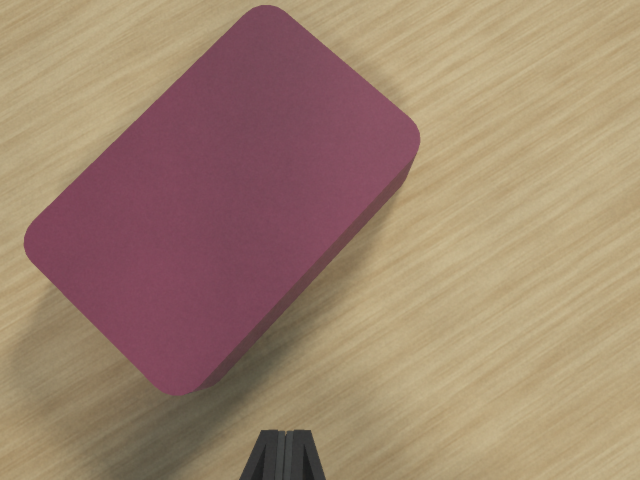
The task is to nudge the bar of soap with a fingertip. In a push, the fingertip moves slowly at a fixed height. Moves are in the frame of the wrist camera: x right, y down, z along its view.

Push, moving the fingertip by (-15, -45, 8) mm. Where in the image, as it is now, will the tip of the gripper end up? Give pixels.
(224, 249)

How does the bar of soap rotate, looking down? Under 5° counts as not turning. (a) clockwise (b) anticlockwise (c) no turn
a
